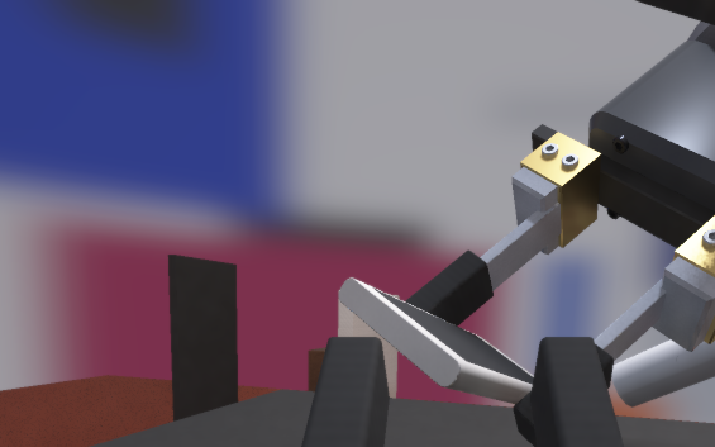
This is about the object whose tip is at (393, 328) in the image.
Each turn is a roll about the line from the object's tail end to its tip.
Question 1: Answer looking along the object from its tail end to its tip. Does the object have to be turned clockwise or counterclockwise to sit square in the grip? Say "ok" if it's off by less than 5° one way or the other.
ok
